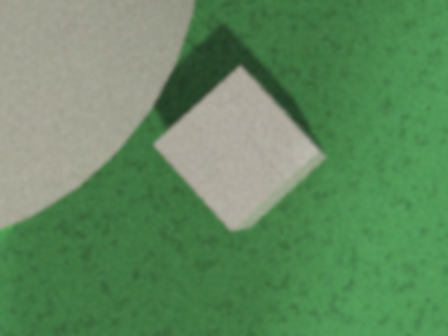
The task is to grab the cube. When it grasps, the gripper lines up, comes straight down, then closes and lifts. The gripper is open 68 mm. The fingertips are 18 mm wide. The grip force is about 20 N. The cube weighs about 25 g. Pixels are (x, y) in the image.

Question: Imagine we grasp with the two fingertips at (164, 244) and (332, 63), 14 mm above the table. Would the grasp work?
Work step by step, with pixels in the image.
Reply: Way in: clear.
The fingers overlap it by 16 mm from their tips.
Width at the pads: 31 mm
Once gripped, the pads press on it head-on.
Weight: about 25 g
Center of mass: (245, 150), 1 mm horizontally from the middle of where it's gripped
The pads can hold that.
Answer: Yes
